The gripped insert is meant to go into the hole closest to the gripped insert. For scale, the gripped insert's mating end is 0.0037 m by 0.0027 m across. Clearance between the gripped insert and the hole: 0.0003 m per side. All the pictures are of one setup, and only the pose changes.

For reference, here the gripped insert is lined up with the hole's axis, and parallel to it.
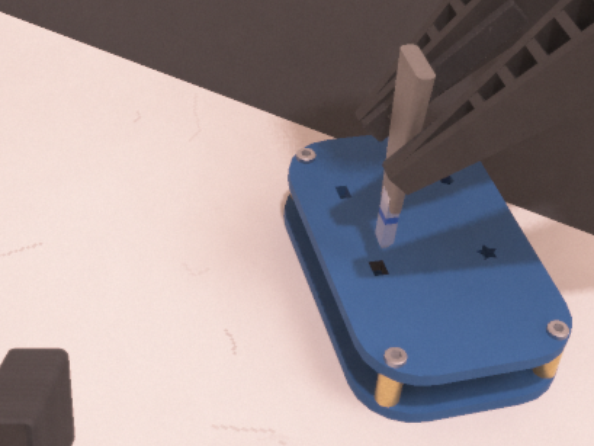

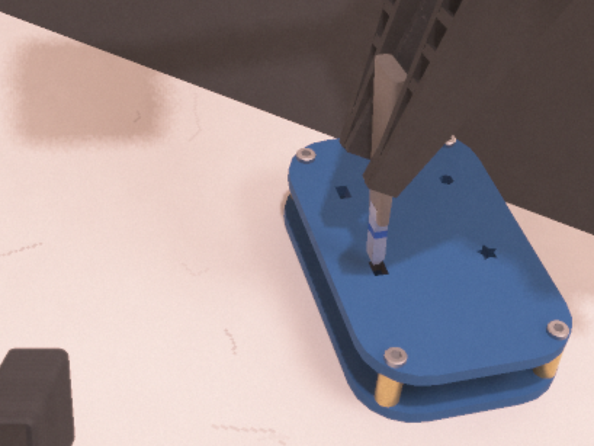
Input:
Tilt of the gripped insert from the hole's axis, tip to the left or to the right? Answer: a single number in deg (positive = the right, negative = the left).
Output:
4.3
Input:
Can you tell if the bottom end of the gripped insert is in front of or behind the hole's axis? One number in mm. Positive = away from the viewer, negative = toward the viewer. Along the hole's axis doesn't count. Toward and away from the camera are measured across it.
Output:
-0.5
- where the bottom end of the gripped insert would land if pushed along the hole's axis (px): (373, 268)
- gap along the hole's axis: 1.9 mm

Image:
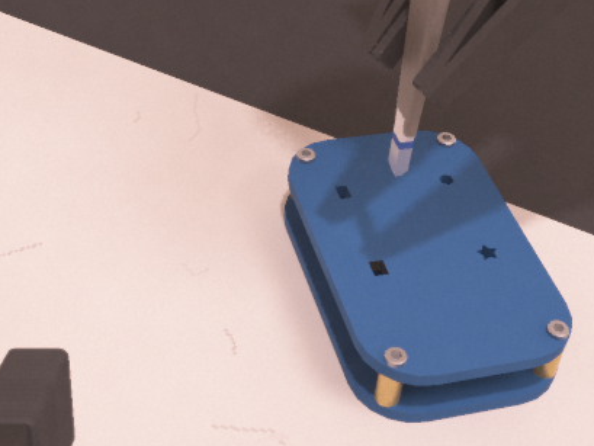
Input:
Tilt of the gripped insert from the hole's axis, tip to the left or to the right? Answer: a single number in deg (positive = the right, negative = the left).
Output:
0.1
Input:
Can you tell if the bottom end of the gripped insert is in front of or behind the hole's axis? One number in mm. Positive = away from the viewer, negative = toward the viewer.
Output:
0.0
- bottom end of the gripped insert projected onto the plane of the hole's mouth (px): (378, 268)
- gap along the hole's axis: 25.5 mm

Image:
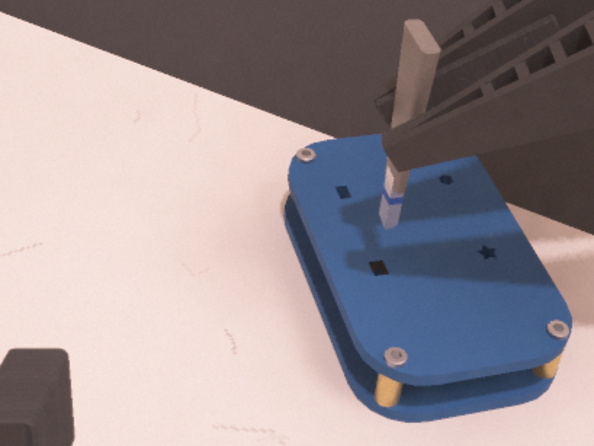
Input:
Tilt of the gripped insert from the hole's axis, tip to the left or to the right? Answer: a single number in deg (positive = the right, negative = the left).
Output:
0.1
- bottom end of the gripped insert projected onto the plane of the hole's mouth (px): (379, 268)
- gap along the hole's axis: 11.8 mm

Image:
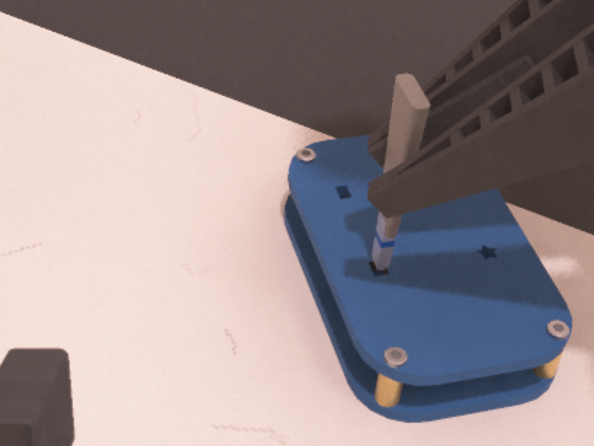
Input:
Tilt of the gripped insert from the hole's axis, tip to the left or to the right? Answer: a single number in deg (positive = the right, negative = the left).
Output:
0.0
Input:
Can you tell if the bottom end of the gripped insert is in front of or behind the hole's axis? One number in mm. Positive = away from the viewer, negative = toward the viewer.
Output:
0.1
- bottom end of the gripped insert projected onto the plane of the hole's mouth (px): (379, 267)
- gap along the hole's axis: 0.2 mm
